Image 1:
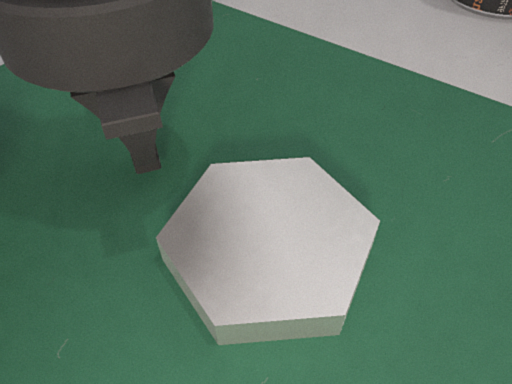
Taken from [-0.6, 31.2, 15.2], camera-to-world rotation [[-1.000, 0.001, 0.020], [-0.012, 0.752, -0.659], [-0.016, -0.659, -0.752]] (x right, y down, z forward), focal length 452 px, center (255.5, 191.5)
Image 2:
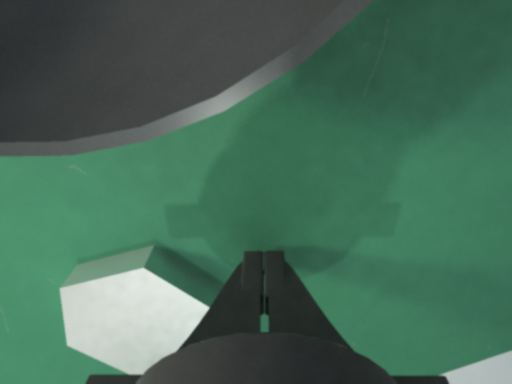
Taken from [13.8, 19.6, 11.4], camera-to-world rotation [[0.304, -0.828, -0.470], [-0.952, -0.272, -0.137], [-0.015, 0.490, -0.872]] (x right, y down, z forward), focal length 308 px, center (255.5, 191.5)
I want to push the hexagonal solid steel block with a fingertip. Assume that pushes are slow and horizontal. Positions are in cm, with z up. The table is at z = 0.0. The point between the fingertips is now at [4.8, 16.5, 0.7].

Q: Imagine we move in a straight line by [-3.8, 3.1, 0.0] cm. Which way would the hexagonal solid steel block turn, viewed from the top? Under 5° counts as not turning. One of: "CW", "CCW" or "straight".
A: straight

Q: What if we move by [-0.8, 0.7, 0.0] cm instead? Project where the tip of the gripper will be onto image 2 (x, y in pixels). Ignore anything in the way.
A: [244, 269]
